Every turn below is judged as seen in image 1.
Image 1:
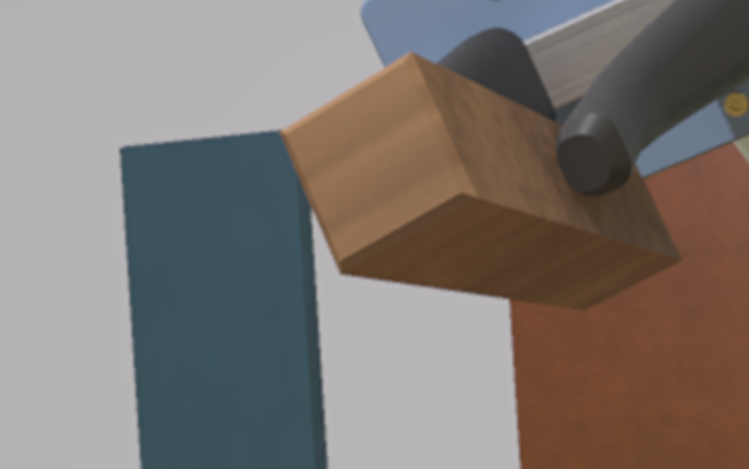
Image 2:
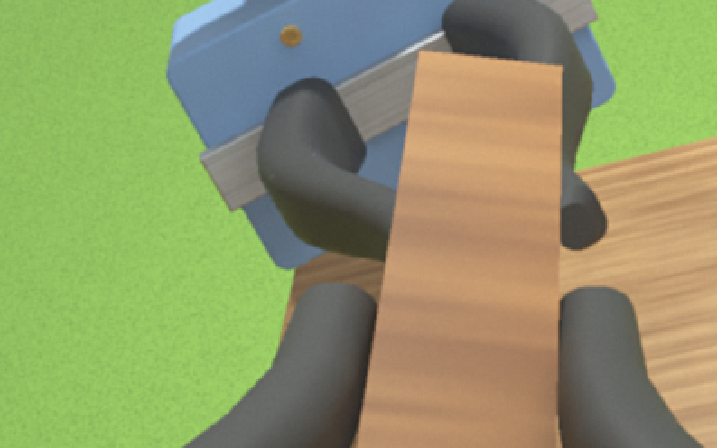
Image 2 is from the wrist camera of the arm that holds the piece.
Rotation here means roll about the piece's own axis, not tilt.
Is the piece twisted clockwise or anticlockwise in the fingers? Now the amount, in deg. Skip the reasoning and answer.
anticlockwise, 6°
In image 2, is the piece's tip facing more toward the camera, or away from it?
away
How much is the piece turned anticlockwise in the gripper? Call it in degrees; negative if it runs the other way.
6
